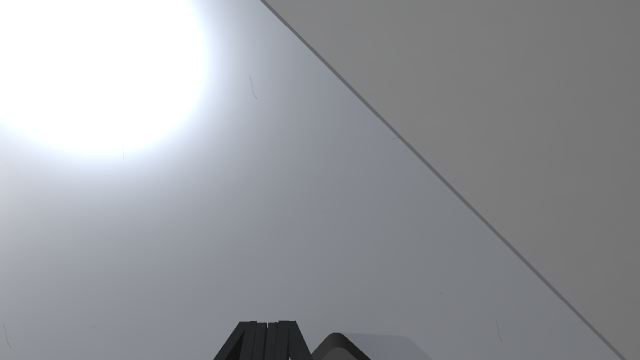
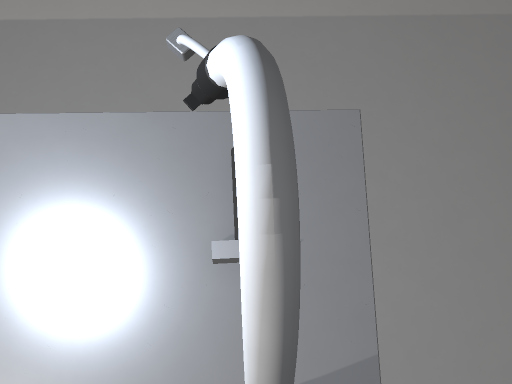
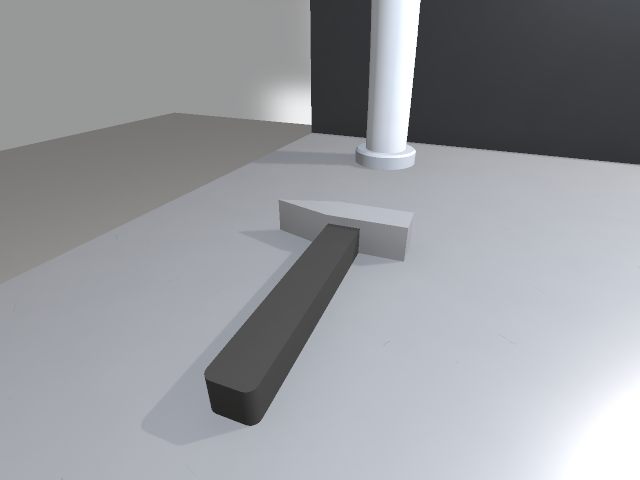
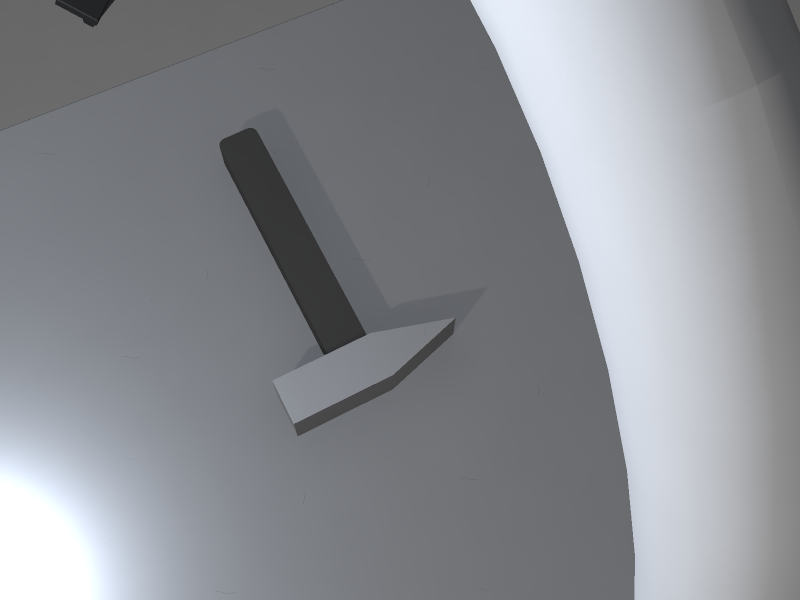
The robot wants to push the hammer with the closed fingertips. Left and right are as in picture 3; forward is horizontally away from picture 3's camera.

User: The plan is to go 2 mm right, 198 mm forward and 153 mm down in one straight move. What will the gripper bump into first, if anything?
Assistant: The hammer
